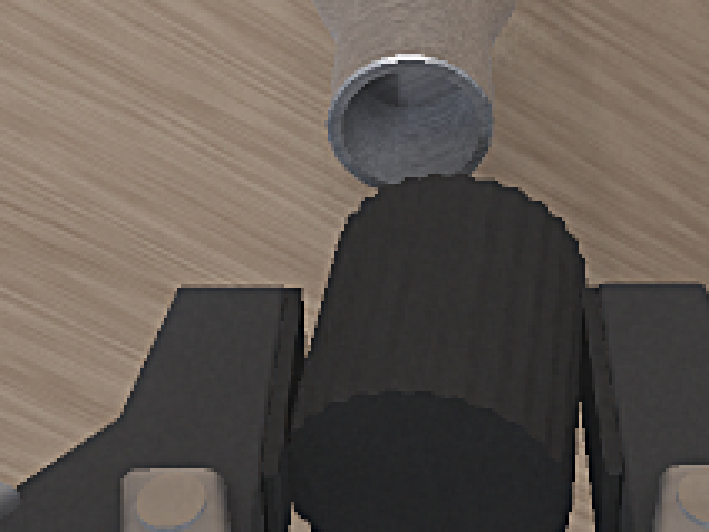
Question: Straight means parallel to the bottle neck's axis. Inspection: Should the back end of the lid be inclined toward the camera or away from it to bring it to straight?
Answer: The back end should be inclined 7° toward the camera.
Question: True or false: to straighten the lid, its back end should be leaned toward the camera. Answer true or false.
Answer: true
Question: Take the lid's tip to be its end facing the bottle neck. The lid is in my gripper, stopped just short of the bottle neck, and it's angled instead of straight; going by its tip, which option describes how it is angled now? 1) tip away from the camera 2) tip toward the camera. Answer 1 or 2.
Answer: 2
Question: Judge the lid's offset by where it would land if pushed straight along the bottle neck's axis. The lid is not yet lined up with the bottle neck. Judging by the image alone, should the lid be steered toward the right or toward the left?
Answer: Toward the left
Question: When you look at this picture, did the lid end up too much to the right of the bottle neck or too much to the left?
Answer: right
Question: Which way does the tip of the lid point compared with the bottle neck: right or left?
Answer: Right
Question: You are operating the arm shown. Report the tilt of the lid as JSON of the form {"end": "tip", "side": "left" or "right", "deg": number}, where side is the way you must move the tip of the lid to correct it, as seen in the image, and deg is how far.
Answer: {"end": "tip", "side": "left", "deg": 8}
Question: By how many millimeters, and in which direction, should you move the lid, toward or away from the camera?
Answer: 9 mm toward the camera
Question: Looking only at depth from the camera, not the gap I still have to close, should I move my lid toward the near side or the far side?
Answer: Toward the near side.
